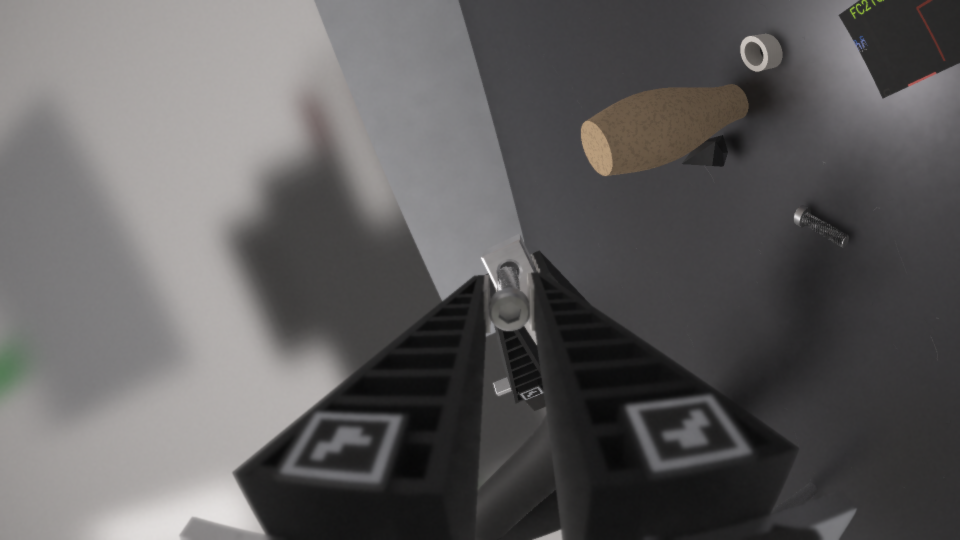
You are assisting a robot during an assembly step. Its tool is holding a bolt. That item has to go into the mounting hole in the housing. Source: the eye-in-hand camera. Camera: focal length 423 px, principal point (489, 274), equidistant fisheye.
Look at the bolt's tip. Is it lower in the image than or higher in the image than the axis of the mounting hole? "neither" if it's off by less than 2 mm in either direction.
neither
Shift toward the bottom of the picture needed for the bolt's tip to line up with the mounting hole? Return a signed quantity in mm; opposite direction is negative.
+1.6
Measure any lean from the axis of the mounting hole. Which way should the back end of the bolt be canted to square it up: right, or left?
It should be canted left.
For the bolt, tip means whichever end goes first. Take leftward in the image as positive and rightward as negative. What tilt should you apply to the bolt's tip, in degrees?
-2°
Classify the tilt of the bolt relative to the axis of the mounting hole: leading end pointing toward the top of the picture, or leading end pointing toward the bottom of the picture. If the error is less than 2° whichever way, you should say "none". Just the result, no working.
up
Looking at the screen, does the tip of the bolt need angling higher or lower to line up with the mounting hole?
Lower
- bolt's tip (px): (507, 275)
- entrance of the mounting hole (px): (509, 271)
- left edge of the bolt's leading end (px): (497, 275)
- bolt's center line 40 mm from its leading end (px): (509, 308)
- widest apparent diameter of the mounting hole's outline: 20 px
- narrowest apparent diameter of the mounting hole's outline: 20 px
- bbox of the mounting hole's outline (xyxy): [499, 261, 519, 281]
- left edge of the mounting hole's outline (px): (499, 271)
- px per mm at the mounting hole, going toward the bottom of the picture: 1.9
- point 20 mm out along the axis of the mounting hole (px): (508, 279)
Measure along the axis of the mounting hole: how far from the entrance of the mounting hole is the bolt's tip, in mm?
Hard to tell when looking along the axis: about 17 to 40 mm. A side view would help.
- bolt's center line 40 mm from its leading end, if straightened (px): (505, 295)
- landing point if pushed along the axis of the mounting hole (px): (508, 268)
